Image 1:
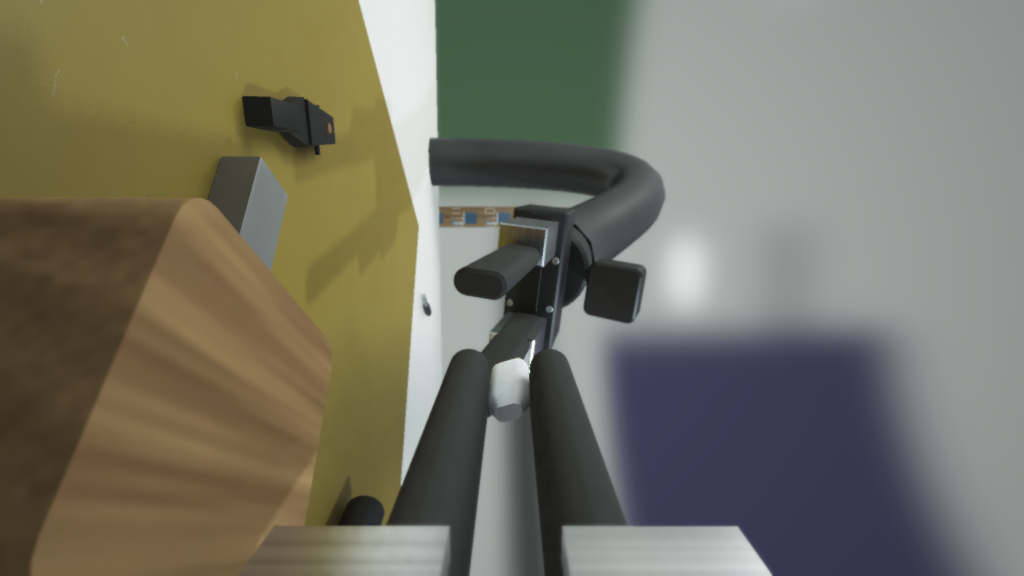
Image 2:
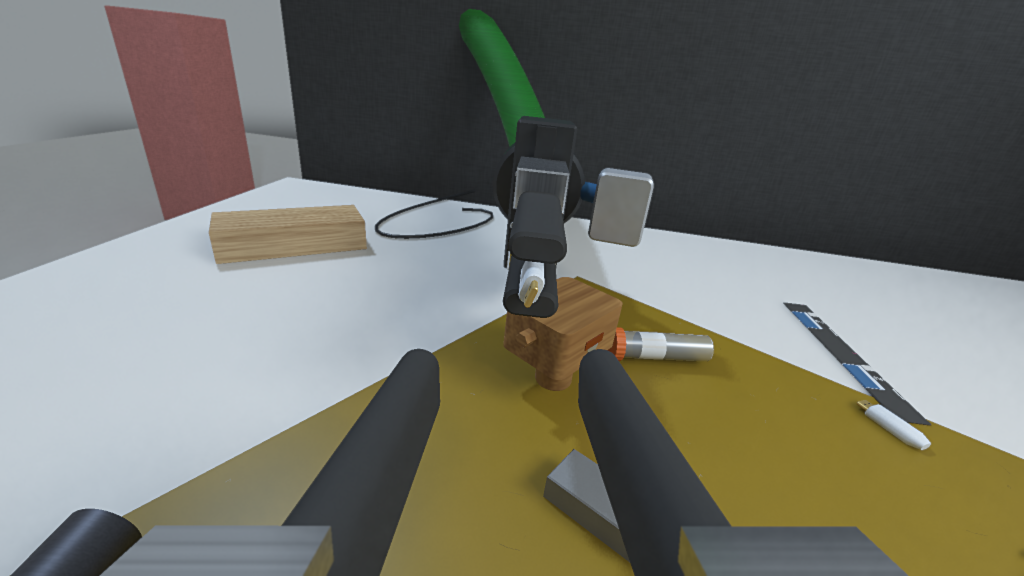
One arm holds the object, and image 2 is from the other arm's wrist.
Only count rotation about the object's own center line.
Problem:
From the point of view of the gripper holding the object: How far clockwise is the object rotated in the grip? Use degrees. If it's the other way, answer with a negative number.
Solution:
-17
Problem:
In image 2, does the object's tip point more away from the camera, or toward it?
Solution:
Toward
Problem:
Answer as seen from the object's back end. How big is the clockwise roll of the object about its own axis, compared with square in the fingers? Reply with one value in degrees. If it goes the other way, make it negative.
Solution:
-17
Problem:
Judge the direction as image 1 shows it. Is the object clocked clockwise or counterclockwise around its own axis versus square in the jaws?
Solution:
Counterclockwise
